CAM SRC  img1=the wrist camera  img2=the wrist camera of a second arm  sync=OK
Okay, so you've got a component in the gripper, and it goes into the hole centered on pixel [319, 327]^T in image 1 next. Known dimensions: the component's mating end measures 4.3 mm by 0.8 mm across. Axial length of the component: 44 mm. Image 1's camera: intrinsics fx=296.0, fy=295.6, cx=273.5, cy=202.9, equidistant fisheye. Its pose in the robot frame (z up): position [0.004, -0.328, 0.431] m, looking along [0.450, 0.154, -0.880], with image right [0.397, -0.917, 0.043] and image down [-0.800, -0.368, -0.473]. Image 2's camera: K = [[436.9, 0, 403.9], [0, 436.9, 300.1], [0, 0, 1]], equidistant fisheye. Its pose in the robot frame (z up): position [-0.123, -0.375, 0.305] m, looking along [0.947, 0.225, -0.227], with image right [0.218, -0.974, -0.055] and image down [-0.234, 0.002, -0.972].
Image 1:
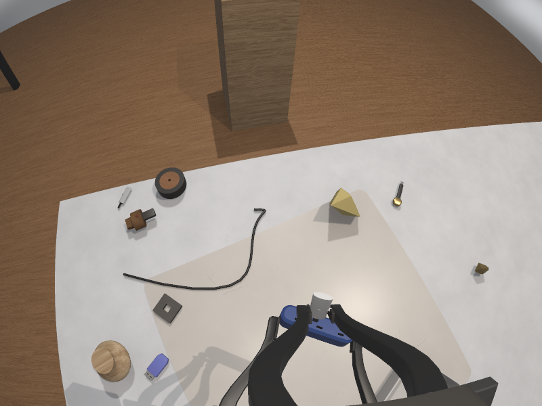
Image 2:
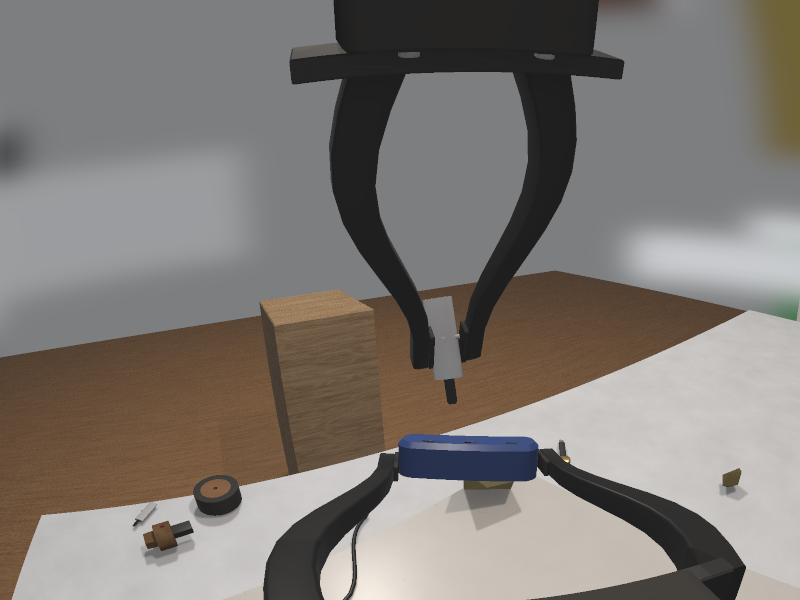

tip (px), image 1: (315, 321)
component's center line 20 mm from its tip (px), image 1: (318, 311)
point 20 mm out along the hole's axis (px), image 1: (326, 319)
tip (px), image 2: (452, 403)
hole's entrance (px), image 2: (469, 442)
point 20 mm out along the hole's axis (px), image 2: (471, 397)
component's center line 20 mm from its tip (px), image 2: (445, 356)
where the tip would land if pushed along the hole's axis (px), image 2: (451, 444)
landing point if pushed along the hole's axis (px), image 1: (309, 328)
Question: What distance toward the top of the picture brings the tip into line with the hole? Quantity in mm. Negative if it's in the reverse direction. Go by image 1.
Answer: 0.6
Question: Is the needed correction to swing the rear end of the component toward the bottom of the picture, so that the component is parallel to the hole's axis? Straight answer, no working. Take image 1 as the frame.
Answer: yes
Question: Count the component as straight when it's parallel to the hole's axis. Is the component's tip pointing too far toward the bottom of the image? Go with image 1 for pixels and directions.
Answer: Yes
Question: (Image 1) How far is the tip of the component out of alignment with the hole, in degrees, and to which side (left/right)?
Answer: 8 degrees, right
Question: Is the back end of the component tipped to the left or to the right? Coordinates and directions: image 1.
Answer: left
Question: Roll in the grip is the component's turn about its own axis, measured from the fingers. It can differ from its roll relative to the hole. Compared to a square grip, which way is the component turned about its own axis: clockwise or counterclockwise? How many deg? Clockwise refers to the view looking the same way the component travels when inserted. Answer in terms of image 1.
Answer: Hard to tell from this view: probably between 44° clockwise and 0°. I'd look again from closer, or from another side.
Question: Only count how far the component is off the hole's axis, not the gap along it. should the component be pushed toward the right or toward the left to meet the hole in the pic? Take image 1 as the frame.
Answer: toward the right
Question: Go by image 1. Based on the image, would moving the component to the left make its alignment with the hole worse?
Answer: Yes
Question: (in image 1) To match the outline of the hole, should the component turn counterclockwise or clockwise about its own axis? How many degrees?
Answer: Hard to tell from this view: probably between 15° clockwise and 30° counterclockwise. I'd look again from closer, or from another side.
